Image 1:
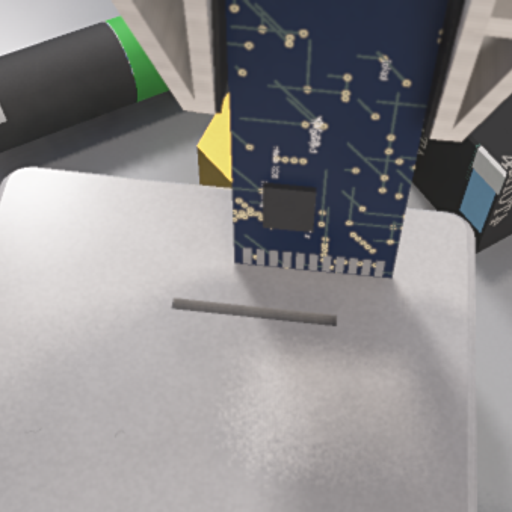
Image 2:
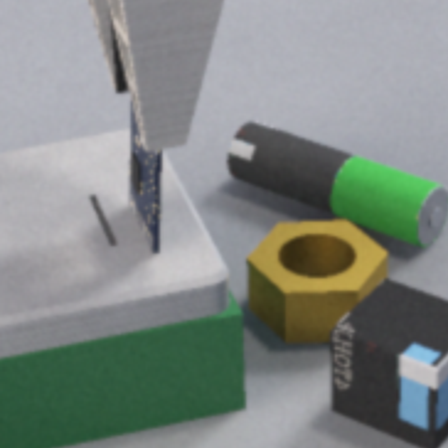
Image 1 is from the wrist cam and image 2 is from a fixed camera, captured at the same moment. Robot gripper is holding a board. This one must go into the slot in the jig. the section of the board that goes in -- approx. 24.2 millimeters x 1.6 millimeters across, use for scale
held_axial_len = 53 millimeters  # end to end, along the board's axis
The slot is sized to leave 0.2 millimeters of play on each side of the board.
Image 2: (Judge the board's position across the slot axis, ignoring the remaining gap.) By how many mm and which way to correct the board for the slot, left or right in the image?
10.2 mm left
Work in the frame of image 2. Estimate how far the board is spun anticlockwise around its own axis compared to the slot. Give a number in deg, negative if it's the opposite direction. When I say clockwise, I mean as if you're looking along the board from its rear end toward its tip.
-0.1
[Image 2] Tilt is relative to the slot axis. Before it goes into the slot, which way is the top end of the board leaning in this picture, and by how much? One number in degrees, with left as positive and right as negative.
-4.6°
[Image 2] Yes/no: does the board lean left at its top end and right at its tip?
no
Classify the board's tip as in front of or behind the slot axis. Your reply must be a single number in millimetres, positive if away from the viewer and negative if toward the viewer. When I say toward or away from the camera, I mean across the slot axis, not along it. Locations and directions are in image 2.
-6.1
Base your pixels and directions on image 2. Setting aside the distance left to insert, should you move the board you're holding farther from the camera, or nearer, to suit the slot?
Farther
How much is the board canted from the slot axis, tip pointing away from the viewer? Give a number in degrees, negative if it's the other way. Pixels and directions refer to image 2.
-2.2
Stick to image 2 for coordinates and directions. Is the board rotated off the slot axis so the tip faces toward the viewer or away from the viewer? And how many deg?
2.2 deg toward
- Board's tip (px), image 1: x=313, y=267
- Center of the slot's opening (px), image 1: x=254, y=312
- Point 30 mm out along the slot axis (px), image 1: x=257, y=179
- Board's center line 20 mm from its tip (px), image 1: x=321, y=172
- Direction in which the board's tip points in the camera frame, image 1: [-0.06, 0.56, 0.82]
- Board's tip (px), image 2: x=144, y=228
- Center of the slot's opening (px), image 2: x=102, y=219
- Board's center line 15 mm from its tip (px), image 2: x=145, y=176
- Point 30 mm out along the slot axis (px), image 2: x=94, y=118
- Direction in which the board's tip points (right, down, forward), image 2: [0.02, 0.88, 0.48]
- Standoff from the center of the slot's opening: 0.5 mm
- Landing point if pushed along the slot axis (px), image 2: x=144, y=230
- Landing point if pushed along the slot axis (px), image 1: x=313, y=269
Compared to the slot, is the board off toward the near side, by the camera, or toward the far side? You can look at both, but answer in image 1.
Toward the far side, 8.4 mm.
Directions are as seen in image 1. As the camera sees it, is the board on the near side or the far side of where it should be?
the far side
